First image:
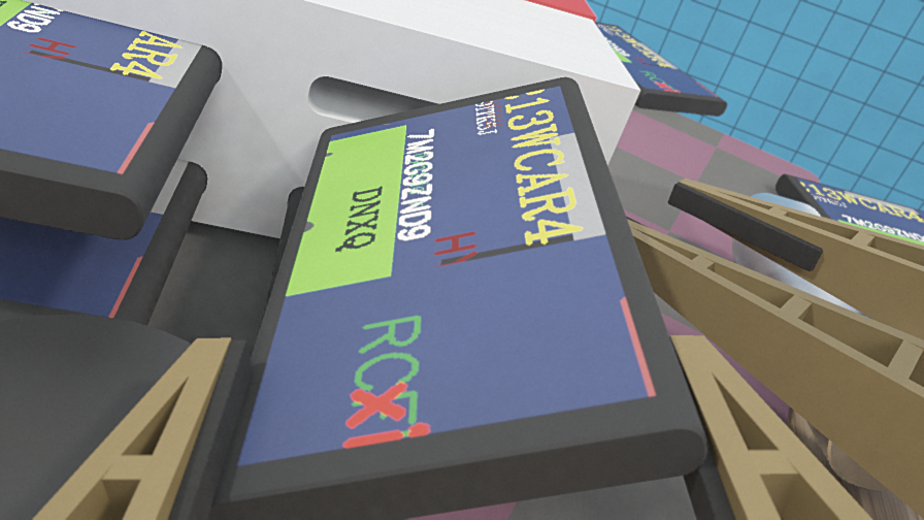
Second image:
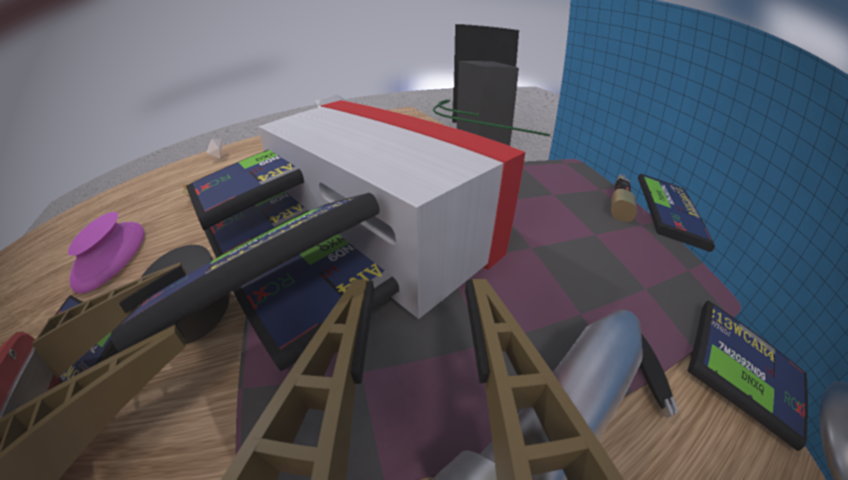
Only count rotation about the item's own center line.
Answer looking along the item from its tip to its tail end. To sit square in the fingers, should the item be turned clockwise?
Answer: no
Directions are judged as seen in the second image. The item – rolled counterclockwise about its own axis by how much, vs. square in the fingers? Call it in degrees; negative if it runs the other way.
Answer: 13
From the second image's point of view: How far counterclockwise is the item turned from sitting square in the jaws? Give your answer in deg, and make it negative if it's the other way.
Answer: 13
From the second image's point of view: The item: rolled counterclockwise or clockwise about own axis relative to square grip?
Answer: counterclockwise
